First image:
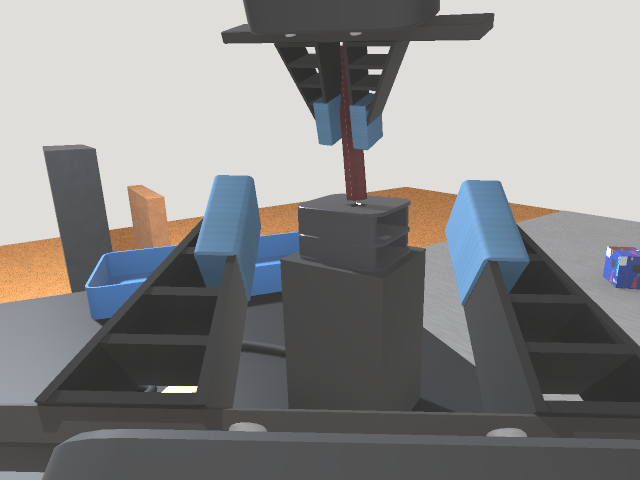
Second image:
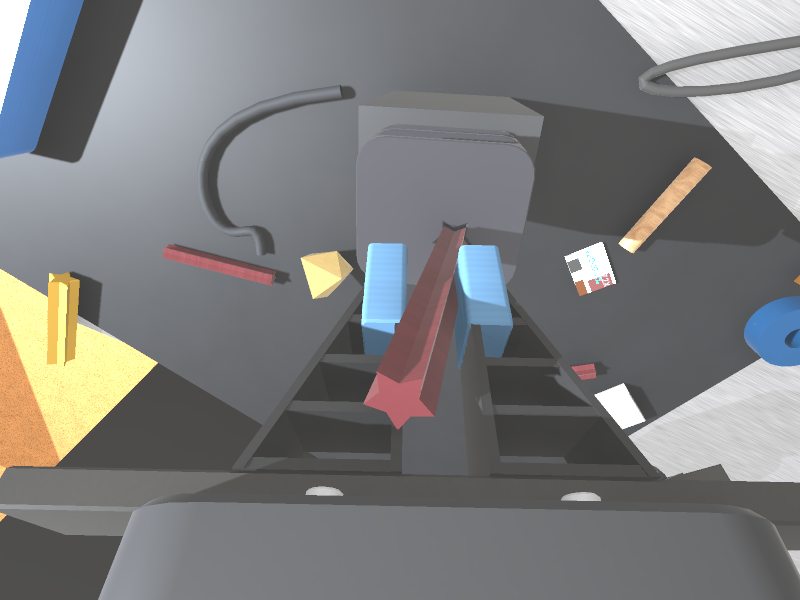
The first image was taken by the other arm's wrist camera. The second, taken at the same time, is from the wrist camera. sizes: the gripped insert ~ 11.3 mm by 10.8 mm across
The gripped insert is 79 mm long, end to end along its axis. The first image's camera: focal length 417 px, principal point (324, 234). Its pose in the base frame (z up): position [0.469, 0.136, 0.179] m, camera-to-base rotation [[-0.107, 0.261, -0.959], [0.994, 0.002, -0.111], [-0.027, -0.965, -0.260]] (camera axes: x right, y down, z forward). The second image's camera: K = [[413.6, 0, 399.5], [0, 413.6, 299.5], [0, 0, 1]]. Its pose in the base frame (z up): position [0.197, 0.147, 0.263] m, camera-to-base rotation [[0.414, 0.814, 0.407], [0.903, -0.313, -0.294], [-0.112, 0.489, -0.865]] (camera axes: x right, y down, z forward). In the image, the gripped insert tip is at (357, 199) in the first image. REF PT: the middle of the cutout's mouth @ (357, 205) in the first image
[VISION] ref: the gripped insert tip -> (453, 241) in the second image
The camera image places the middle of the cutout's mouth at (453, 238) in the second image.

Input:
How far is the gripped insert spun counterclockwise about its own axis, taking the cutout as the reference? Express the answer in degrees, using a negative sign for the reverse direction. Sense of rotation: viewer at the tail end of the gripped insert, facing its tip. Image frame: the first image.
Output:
+2
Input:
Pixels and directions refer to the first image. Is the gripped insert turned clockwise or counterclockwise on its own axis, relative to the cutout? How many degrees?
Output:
Counterclockwise, 2°
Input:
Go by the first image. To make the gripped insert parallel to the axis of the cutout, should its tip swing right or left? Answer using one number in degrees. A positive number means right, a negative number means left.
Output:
-4
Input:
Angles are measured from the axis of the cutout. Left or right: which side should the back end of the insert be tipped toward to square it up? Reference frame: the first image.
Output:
Right
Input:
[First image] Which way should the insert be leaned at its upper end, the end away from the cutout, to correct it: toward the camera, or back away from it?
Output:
Toward the camera
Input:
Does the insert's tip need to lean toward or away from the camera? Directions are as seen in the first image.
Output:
It needs to lean away from the camera.
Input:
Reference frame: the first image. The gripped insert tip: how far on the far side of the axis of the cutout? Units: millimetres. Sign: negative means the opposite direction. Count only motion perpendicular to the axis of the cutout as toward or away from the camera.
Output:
+0.1
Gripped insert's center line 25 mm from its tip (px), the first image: (353, 153)
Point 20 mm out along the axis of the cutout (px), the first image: (357, 168)
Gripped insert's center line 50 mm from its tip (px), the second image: (429, 312)
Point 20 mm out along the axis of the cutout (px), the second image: (453, 263)
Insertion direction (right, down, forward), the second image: [0.11, -0.49, 0.87]
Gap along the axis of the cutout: 2.8 mm
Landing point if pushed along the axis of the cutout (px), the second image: (453, 238)
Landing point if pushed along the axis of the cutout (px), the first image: (357, 205)
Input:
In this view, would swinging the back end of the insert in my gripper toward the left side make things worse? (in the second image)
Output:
Yes
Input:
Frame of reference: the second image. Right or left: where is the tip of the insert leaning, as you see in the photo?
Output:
right
